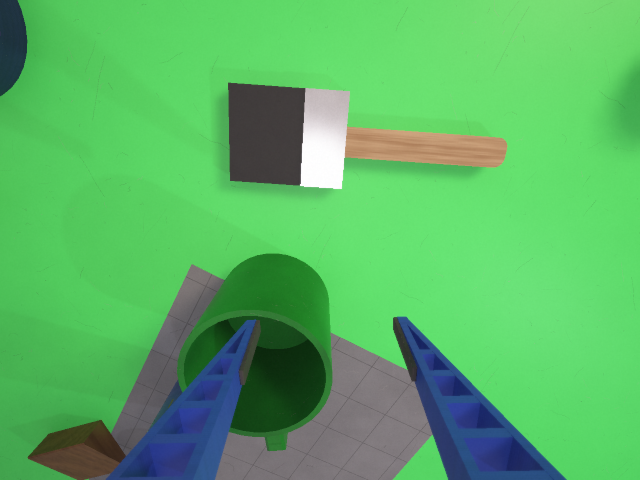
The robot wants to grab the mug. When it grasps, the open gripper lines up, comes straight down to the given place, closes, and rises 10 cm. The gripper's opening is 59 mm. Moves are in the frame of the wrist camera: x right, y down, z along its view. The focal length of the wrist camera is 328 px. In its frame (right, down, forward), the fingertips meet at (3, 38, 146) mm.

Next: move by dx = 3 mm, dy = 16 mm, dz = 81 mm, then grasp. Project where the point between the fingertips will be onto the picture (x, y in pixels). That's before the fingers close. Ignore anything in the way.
(328, 317)

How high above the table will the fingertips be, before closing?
22 mm

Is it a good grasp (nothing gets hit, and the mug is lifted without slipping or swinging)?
Yes

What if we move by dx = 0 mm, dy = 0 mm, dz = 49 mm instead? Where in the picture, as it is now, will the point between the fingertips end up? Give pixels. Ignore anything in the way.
(324, 303)

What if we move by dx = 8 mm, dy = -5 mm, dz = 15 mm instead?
(342, 305)

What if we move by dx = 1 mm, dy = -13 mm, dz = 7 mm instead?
(328, 292)

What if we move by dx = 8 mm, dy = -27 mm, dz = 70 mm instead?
(337, 255)
